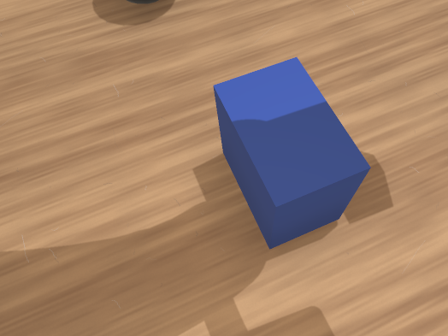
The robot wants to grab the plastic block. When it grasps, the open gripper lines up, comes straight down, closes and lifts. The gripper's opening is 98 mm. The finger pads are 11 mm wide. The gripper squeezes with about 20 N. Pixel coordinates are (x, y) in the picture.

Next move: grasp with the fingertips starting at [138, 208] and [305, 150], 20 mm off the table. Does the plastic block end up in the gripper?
No
